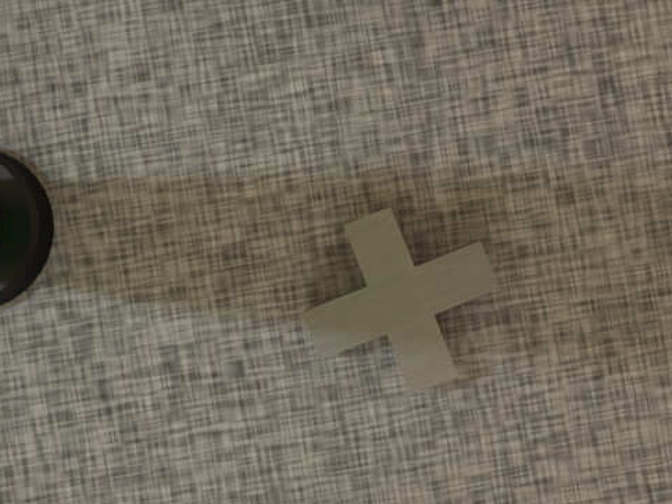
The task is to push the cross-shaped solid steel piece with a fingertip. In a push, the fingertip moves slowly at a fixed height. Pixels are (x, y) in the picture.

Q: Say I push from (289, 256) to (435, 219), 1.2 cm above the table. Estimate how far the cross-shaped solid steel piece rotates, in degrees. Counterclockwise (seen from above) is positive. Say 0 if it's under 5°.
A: -50
